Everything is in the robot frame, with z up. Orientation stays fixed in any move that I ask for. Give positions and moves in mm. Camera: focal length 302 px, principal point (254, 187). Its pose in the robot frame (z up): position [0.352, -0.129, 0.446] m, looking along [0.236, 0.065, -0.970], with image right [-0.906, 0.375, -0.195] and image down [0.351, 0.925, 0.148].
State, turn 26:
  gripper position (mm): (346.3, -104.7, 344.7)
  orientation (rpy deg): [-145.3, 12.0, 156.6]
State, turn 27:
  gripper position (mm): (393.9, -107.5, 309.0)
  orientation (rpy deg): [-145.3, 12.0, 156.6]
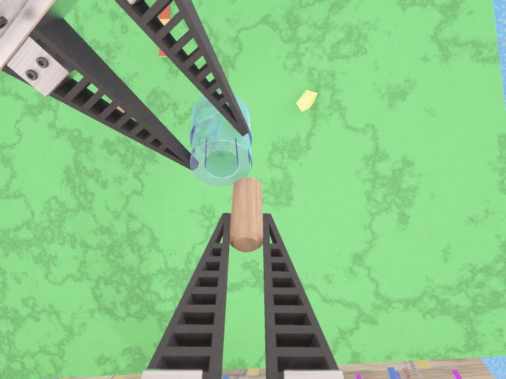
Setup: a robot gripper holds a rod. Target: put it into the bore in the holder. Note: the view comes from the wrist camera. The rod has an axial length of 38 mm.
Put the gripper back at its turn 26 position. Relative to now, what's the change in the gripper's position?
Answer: (-47.6, 2.8, 35.7)

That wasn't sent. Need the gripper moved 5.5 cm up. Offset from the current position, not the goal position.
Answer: (0.0, 0.0, 55.0)

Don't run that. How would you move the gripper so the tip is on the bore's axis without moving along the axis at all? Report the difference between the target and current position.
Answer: (5.4, -13.9, 11.4)
